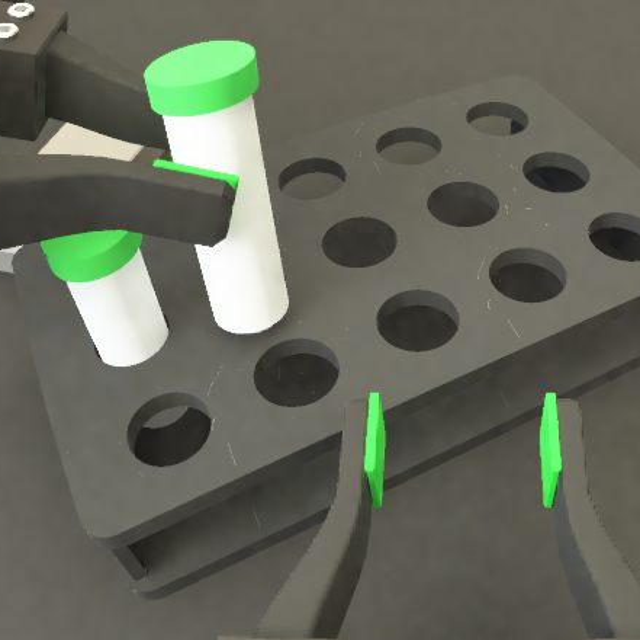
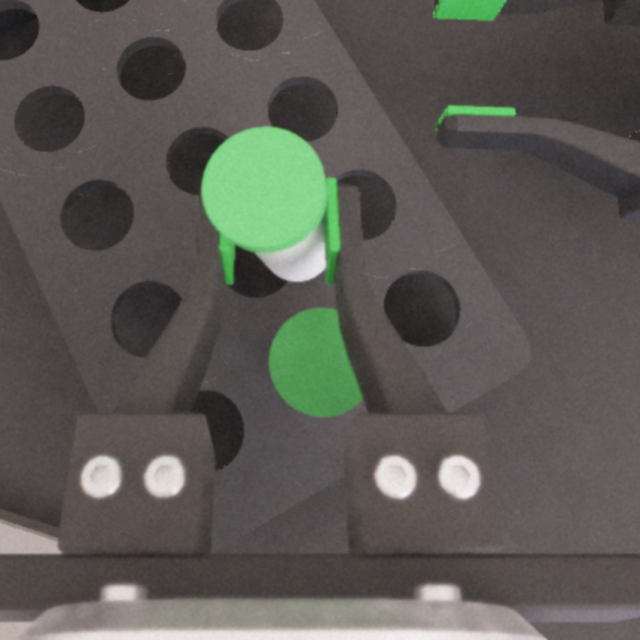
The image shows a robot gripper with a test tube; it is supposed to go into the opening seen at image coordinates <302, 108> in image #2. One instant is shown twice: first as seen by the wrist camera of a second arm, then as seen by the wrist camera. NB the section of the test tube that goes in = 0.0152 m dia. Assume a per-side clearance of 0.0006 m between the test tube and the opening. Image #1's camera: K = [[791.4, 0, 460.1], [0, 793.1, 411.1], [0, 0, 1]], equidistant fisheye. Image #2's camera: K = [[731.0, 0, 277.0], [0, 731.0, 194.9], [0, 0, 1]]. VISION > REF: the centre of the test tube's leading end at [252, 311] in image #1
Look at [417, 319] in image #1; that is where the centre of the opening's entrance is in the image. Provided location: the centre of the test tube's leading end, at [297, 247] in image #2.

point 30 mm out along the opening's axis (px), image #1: [416, 201]
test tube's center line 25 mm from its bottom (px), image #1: [228, 206]
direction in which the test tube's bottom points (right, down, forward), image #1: [0.00, 0.66, 0.75]
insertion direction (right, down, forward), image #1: [-0.03, 0.58, 0.82]
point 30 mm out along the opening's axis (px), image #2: [306, 49]
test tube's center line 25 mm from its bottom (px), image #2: [284, 224]
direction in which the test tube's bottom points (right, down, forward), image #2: [0.12, 0.24, 0.96]
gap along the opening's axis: 1.8 mm
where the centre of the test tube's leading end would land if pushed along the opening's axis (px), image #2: [297, 248]
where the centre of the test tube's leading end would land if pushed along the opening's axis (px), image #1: [253, 317]
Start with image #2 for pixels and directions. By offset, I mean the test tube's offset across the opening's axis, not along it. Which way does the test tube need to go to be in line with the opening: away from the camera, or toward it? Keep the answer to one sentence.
It needs to go away from the camera.
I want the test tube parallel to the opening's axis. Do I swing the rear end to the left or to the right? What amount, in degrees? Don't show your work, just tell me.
6.2 degrees right
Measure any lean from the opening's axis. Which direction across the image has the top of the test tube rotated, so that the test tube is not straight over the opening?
Left
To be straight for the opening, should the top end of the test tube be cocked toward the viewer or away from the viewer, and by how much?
Away from the viewer, 2.3°
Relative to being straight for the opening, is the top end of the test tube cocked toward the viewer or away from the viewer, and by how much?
Toward the viewer, 2.3°
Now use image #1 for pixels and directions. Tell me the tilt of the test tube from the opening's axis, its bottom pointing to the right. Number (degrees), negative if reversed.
+0.8
